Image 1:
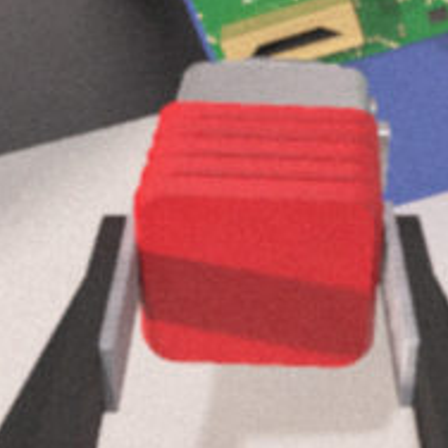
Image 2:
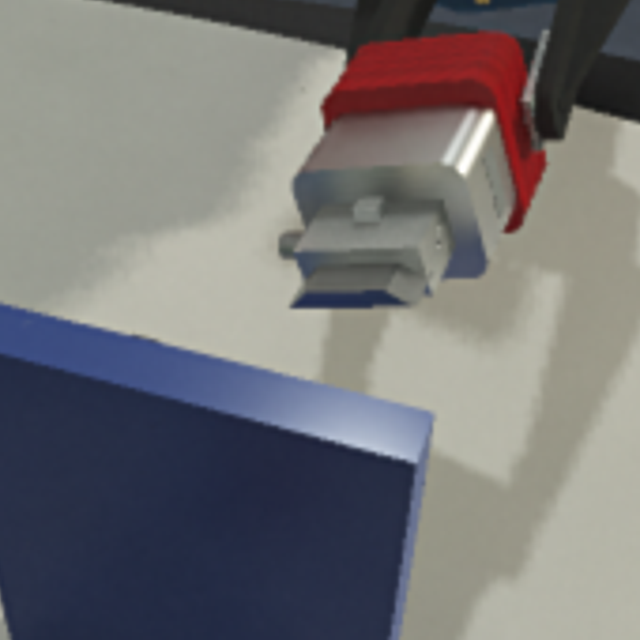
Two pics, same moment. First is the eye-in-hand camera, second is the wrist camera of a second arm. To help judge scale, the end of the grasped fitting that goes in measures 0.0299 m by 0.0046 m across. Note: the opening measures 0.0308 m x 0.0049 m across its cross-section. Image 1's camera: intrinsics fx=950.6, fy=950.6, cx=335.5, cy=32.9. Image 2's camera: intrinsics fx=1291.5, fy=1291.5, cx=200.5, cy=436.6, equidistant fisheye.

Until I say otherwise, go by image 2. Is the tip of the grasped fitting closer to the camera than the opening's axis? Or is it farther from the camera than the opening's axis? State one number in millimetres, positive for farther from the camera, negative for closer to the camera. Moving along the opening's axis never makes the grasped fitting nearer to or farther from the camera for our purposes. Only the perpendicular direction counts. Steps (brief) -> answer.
Image 2: leading end at (347, 299), opening at (300, 428)
Image 1: leading end at (281, 65), opening at (292, 42)
Let g be the gap along the axis, d the offset away from image 2's camera, and s the offset to the right in image 2
s ≈ -2.4 mm
In image 2 it looks 28.2 mm out along the axis: 0.75 g - 0.66 d = 28.2
In image 1 it looks 6.0 mm out along the axis: 0.44 g + 0.74 d + 0.51 s = 6.0
Solving: g = 30.3 mm, d = -8.3 mm
So: -8.3
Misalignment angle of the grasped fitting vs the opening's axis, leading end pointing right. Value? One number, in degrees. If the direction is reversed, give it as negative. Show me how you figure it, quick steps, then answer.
Leading end at (347, 299)
50 mm back along its center line: (417, 172)
If it were straight, that would be at (408, 169)
The difference has a component of 9.7 px right
At about 4.27 px/mm, that's 9.7 / 4.27 = 2.3 mm
Its back end leans asin(2.3 / 50) = 3° that way, so its leading end points left
So: -3
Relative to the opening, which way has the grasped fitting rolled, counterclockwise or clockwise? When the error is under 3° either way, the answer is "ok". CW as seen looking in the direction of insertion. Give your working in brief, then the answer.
Across its leading end, its midline runs from (289, 300) to (407, 298)
Matched to the opening, that would run from (285, 283) to (409, 316)
So it's rolled about 20° clockwise
So: Clockwise
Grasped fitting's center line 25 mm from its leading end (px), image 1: (276, 116)
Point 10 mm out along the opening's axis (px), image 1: (292, 58)
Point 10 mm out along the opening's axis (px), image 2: (315, 394)
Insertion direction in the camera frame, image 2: [-0.37, 0.69, -0.63]
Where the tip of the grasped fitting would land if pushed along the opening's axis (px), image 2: (300, 397)
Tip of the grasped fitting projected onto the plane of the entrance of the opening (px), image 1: (283, 16)
